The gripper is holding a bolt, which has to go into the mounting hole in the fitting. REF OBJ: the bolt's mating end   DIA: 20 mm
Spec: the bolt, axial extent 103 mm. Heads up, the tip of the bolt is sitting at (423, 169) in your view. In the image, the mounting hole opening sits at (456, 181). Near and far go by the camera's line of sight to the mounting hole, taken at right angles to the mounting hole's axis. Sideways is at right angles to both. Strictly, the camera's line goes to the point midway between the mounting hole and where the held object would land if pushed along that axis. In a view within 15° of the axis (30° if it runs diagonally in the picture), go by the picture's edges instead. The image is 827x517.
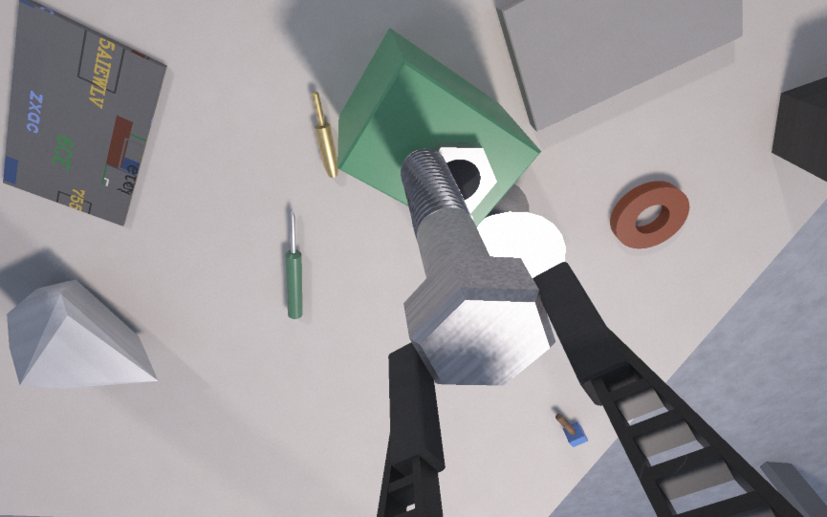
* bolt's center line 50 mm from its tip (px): (445, 231)
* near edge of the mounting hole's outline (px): (449, 161)
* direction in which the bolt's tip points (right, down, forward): [-0.06, -0.57, 0.82]
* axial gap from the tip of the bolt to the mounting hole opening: 1 mm
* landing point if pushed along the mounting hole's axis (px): (423, 168)

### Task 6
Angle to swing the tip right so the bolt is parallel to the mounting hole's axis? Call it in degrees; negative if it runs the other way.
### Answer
1

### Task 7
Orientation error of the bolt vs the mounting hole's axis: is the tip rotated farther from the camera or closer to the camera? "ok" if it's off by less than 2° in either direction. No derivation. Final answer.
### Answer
ok

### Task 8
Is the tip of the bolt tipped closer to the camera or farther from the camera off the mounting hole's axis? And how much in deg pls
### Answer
farther, 1°

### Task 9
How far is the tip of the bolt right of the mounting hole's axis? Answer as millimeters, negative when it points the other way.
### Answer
-11

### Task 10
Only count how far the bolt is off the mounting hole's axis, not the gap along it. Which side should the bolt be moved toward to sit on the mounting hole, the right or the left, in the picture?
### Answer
right

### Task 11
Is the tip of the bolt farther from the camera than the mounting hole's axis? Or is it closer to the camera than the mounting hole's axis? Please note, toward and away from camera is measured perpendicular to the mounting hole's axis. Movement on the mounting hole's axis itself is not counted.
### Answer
closer

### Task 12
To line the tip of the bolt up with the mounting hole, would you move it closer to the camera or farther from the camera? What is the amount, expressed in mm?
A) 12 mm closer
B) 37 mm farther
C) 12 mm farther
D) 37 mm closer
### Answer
C
